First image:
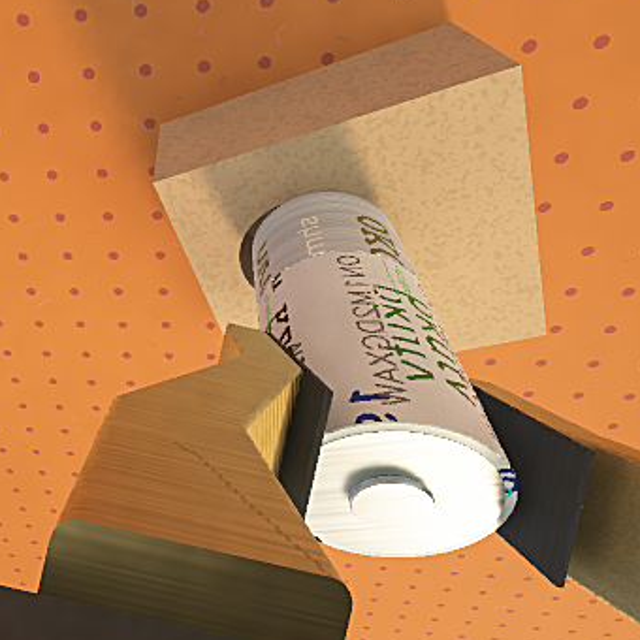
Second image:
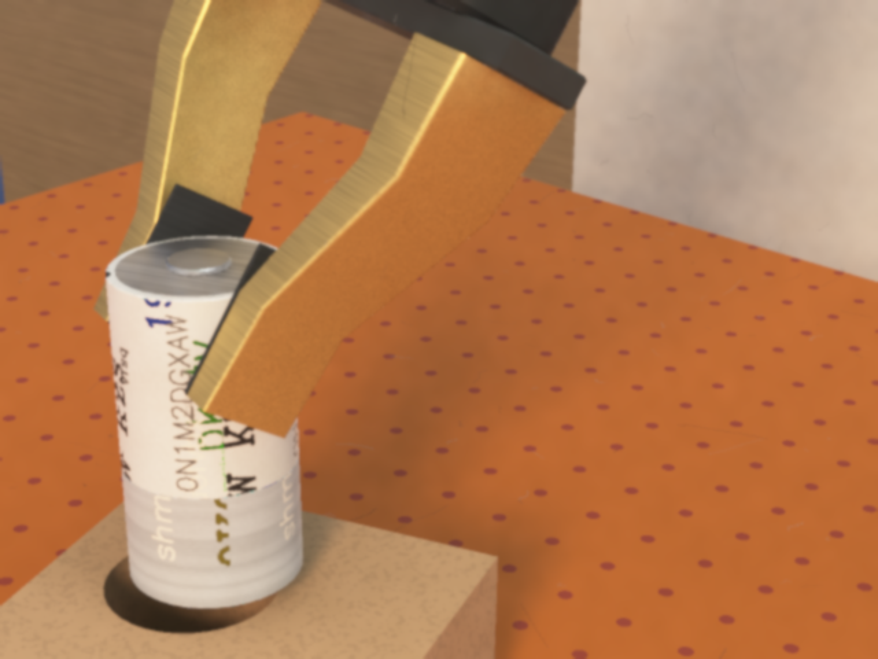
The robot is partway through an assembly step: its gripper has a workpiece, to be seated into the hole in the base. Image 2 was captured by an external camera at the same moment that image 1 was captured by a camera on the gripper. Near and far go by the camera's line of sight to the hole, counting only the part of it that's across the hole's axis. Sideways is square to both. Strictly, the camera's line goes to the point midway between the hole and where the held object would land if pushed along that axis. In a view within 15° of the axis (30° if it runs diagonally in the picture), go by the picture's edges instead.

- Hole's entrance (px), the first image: x=307, y=255
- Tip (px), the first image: x=321, y=249
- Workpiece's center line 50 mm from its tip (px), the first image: x=371, y=431
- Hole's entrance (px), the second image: x=192, y=583
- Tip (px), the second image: x=216, y=564
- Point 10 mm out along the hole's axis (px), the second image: x=190, y=538
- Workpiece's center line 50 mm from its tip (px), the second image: x=202, y=322
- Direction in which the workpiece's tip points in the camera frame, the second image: [0.00, 0.92, 0.38]
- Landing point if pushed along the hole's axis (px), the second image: x=217, y=579
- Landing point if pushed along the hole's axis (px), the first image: x=319, y=241
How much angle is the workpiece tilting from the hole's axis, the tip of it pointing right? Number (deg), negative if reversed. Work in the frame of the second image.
1
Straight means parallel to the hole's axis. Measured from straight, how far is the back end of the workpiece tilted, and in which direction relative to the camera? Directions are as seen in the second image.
2°, away from the camera
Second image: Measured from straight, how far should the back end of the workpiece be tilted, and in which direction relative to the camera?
2°, toward the camera
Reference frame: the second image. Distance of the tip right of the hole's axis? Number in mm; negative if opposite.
5
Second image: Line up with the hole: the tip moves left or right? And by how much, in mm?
Left, 5 mm
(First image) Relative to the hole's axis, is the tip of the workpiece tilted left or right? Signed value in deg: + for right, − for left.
2
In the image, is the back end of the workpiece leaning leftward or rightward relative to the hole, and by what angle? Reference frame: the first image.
Leftward, 2°
